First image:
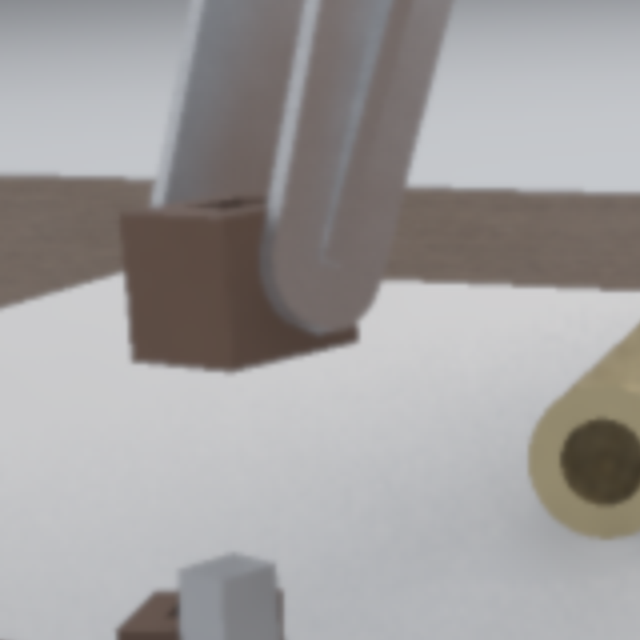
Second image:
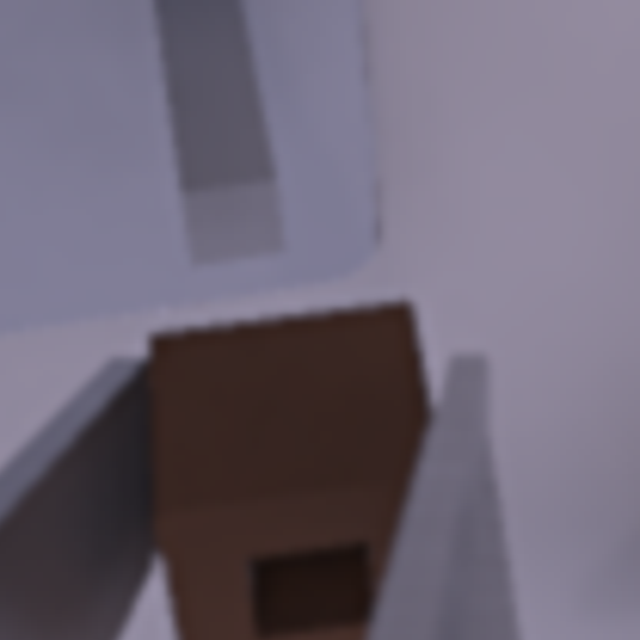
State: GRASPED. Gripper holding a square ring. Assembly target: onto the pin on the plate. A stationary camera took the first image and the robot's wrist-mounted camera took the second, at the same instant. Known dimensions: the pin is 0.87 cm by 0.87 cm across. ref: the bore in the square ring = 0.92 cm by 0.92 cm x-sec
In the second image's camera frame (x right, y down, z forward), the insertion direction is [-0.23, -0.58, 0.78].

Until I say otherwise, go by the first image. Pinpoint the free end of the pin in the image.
(227, 566)
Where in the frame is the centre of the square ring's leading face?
(246, 353)
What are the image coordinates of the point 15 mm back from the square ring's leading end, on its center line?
(237, 236)
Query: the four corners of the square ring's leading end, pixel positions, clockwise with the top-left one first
(127, 363), (259, 333), (363, 343), (231, 374)
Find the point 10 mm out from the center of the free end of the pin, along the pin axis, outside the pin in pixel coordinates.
(224, 489)
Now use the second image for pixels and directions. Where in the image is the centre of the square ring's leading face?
(292, 408)
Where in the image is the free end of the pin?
(233, 223)
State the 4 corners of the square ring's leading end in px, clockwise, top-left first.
(145, 330), (414, 295), (427, 479), (177, 514)
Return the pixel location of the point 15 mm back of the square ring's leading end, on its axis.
(307, 547)
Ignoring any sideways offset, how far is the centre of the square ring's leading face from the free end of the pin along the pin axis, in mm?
27.5 mm
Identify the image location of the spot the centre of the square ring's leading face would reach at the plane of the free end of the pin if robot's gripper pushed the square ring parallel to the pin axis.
(254, 197)
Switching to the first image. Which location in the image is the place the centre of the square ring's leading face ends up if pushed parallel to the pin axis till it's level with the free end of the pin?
(255, 563)
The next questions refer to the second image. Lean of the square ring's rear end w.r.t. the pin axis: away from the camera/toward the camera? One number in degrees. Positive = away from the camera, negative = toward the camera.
0
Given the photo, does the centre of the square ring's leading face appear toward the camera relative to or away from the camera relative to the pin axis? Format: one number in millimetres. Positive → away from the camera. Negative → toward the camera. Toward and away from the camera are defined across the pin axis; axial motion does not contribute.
-2.6
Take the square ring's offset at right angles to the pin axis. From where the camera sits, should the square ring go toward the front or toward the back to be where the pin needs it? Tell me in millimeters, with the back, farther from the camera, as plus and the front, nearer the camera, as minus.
+2.6 mm
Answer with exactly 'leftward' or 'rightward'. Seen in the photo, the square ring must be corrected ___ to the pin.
leftward
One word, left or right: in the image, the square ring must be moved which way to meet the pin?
left
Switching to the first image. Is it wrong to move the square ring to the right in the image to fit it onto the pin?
Yes
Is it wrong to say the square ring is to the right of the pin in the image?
No
